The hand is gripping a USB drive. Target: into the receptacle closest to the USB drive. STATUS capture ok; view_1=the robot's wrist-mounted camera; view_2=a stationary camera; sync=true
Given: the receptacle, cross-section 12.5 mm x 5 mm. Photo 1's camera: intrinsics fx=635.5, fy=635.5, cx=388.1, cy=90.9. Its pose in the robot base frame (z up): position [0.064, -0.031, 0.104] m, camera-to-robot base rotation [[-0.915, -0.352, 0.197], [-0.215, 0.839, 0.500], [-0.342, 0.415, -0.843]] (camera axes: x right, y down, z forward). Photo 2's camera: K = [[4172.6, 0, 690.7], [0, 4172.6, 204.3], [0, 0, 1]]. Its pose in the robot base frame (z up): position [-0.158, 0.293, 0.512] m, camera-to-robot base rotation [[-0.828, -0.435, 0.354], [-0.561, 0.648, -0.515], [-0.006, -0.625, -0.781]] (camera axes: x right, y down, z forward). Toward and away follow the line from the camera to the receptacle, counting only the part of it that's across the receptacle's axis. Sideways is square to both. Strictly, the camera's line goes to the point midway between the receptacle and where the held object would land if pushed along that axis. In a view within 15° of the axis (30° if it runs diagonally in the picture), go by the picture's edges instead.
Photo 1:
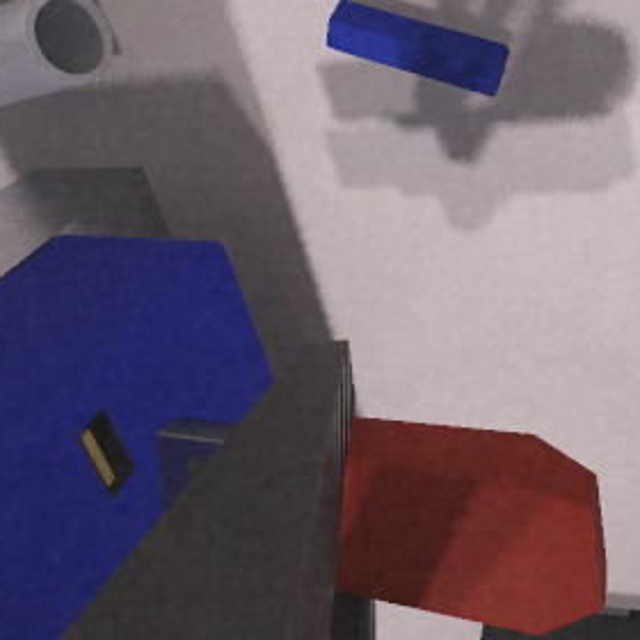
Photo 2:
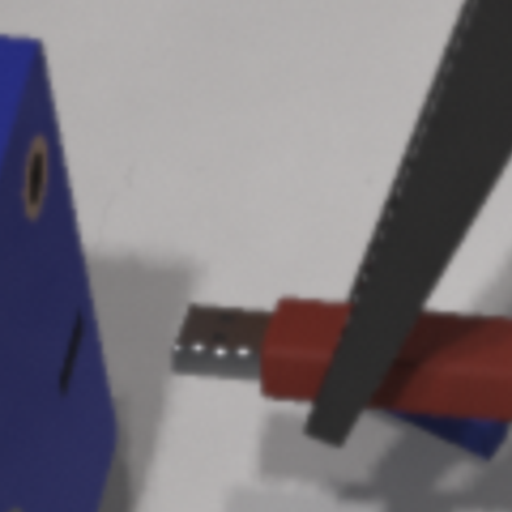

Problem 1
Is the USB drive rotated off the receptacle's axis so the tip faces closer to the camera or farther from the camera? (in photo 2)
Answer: closer
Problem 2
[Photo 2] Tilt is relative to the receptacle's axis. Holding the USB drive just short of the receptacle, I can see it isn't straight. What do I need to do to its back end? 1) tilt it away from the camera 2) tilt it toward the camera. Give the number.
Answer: 2
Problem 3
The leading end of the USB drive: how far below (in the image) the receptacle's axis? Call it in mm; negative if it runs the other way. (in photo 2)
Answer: -3.7
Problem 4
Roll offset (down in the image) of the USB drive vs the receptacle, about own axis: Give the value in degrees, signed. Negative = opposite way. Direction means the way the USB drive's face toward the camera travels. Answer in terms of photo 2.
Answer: -23.9
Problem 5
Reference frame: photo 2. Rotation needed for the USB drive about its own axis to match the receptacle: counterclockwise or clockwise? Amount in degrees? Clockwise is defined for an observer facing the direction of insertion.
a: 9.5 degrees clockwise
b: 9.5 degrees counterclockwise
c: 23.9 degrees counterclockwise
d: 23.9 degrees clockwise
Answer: c
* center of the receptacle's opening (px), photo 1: (107, 453)
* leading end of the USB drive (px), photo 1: (171, 472)
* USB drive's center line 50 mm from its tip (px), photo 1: (581, 536)
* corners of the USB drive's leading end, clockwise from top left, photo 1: (154, 433), (179, 415), (188, 509), (163, 532)
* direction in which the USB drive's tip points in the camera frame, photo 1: [-0.92, 0.11, 0.38]
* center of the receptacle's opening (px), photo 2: (71, 354)
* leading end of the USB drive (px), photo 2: (180, 338)
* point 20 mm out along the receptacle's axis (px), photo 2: (218, 369)
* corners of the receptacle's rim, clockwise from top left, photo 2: (79, 306), (84, 328), (63, 402), (58, 380)
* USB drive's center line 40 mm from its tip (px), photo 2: (477, 366)
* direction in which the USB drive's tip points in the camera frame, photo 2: [-1.00, -0.09, 0.04]
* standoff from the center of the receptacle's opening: 14.5 mm
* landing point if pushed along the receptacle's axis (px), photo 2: (74, 327)
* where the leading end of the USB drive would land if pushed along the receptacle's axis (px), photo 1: (88, 453)
